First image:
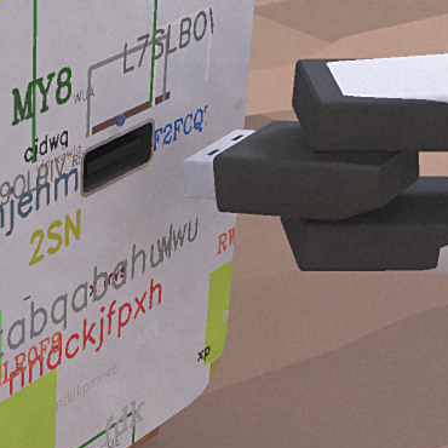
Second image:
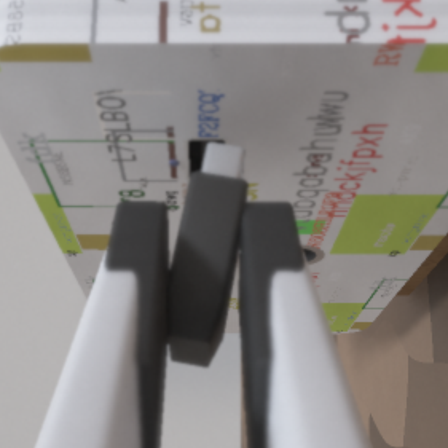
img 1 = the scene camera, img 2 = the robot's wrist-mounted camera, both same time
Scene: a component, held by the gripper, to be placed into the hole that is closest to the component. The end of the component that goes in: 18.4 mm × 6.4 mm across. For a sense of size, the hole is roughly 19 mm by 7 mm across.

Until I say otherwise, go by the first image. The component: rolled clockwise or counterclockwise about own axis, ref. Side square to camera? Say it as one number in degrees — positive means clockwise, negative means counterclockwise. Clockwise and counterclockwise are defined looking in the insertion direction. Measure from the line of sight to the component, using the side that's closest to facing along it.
-19
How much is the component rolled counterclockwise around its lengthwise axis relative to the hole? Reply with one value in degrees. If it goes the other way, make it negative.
0
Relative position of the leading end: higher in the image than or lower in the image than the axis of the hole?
Higher
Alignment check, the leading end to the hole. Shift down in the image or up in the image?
Down
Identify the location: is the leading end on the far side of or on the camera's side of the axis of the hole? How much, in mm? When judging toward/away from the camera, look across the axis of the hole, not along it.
14.2 mm to the far side
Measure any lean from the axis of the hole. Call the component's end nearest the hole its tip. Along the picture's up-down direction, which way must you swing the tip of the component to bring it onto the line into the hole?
Upward
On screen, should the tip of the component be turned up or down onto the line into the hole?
up
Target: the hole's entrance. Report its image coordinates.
(118, 157)
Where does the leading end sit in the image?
(211, 163)
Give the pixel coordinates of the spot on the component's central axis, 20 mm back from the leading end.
(321, 169)
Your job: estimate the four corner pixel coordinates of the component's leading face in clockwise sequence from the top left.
(180, 161), (236, 128), (239, 165), (184, 199)
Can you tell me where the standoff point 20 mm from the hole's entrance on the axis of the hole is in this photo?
(222, 187)
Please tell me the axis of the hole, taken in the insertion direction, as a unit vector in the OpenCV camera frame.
[-0.77, -0.34, 0.54]
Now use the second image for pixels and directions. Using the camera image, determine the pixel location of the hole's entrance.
(206, 162)
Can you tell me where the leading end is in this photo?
(225, 171)
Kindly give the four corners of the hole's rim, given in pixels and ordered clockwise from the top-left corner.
(187, 138), (225, 139), (223, 182), (189, 182)
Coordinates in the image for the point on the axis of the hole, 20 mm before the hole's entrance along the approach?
(206, 258)
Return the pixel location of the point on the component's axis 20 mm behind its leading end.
(204, 276)
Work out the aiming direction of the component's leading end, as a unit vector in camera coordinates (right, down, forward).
[0.18, -0.91, 0.38]
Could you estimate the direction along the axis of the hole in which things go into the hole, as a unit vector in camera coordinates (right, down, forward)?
[0.00, -0.94, 0.33]
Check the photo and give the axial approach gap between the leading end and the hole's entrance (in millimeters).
8.9
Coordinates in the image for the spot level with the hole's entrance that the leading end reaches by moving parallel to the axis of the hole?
(224, 126)
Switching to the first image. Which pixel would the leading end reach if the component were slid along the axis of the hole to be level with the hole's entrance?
(166, 150)
